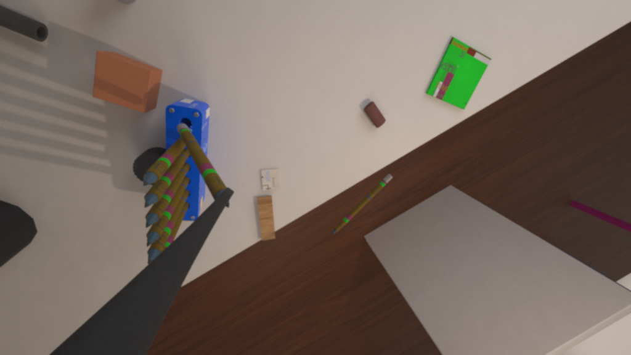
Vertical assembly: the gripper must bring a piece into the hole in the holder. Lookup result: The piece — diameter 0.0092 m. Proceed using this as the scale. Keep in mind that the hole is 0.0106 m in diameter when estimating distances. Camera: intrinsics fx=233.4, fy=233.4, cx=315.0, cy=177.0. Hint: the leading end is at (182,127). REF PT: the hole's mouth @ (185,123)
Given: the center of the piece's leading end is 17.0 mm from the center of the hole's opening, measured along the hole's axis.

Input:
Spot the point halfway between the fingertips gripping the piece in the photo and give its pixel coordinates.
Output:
(223,198)
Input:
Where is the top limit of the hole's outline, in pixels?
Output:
(184,118)
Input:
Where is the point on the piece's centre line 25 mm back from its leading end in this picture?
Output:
(187,136)
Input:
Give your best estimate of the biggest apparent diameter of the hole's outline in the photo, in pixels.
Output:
12 px
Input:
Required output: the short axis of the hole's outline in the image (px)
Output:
10 px
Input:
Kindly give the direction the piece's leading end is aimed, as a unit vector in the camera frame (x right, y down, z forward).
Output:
[-0.57, -0.45, 0.69]
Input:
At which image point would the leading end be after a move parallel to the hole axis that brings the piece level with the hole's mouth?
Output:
(186,123)
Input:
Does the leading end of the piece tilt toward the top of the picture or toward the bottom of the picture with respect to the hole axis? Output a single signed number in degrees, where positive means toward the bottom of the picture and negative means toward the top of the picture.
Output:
-6
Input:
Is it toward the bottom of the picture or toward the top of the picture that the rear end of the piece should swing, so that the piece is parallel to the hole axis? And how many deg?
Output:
Up, 6 degrees
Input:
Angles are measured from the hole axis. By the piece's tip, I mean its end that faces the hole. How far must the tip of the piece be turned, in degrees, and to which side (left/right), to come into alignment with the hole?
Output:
21 degrees, right
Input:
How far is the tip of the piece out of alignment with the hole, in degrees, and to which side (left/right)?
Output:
21 degrees, left
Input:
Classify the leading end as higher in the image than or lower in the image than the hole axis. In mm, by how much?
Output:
Lower, 0.7 mm
